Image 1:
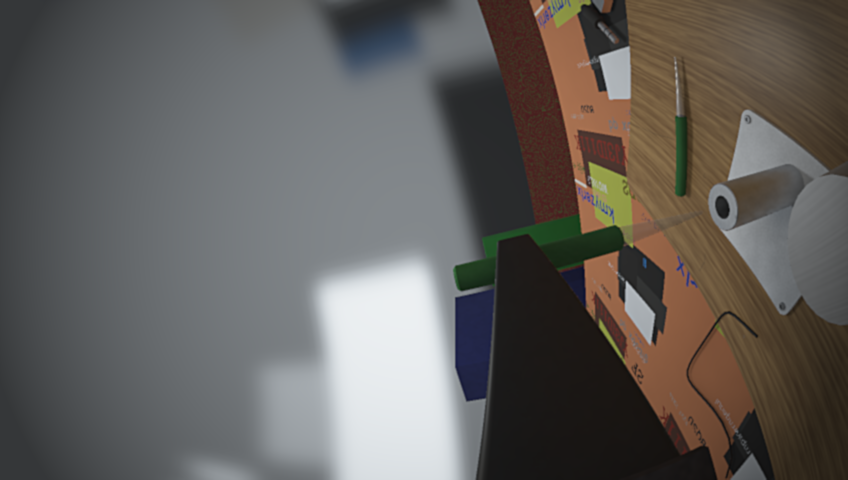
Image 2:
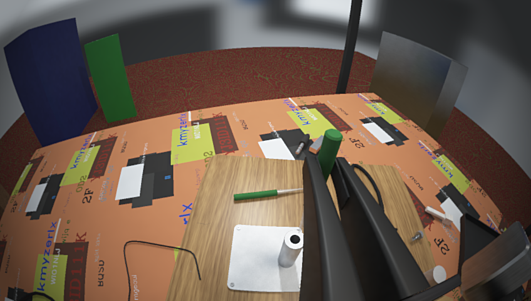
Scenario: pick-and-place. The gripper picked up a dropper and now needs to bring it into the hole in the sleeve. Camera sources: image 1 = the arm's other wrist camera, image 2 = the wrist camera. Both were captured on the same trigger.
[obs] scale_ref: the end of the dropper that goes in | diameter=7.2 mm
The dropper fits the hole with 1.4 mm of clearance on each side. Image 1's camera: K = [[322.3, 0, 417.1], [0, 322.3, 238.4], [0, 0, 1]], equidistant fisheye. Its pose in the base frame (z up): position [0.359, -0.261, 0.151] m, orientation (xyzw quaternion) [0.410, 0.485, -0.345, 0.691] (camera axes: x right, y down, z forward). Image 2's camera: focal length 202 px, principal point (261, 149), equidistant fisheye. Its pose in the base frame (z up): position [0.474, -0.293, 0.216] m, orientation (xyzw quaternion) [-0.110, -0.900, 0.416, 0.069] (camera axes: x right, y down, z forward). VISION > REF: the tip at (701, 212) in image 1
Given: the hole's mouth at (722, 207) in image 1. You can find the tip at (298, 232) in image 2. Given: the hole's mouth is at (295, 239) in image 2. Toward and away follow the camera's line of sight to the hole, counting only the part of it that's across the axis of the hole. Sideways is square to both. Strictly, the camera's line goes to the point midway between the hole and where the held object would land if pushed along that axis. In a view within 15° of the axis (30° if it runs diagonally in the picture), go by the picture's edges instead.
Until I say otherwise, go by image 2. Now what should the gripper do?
It's lined up and straight, so guide it straight in.
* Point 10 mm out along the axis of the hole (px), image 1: (707, 212)
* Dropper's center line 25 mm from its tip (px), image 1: (656, 226)
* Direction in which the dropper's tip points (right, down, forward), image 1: [0.95, -0.24, -0.19]
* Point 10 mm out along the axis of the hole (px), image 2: (297, 234)
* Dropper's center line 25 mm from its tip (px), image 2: (304, 218)
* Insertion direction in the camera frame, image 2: [-0.03, 0.76, 0.64]
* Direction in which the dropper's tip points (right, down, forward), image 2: [-0.03, 0.76, 0.65]
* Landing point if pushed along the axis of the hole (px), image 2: (296, 239)
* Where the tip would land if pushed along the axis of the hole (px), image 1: (722, 205)
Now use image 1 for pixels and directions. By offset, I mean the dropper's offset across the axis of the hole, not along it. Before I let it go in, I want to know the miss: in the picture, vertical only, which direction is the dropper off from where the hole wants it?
Up
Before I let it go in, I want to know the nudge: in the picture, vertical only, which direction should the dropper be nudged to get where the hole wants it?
Down
